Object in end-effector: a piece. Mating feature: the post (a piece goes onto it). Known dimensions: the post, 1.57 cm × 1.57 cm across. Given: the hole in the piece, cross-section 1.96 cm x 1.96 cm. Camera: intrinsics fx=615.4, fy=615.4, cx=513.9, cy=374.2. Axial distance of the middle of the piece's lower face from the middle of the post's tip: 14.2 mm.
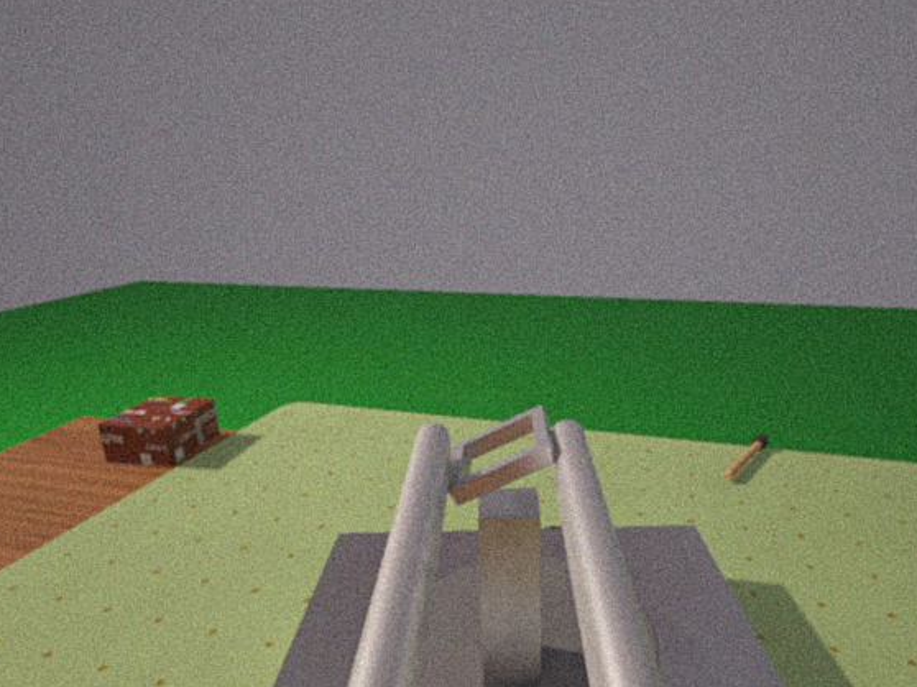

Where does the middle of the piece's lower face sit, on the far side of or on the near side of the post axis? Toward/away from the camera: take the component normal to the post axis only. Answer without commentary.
Near side
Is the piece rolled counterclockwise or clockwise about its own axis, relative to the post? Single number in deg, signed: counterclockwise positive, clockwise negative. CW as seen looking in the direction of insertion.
0
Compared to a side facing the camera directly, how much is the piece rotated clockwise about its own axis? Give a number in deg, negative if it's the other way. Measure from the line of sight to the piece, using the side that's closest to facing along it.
11
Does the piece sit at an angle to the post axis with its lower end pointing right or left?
Right
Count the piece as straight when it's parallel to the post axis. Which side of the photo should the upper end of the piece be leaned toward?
The right.
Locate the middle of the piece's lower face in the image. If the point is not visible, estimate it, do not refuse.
(505, 461)
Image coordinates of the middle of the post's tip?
(508, 502)
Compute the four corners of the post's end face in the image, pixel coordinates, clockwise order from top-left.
(479, 488), (537, 487), (541, 518), (477, 519)
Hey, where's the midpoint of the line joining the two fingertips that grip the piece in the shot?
(501, 446)
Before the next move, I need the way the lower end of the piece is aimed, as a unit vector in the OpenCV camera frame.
[0.44, 0.86, 0.28]
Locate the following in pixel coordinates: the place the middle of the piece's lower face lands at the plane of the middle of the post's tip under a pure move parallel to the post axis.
(506, 511)
